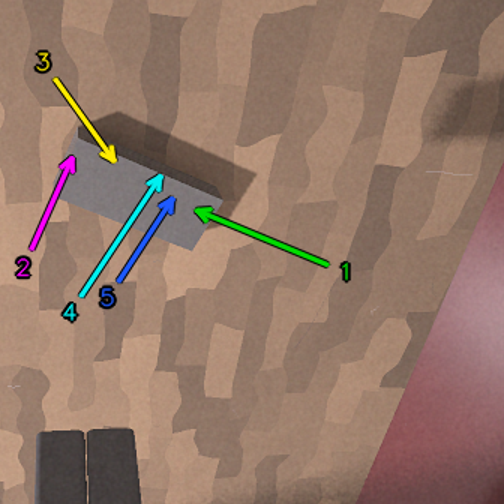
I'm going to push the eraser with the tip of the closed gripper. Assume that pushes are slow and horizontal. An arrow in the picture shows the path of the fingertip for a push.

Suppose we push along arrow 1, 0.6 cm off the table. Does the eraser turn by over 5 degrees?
No.
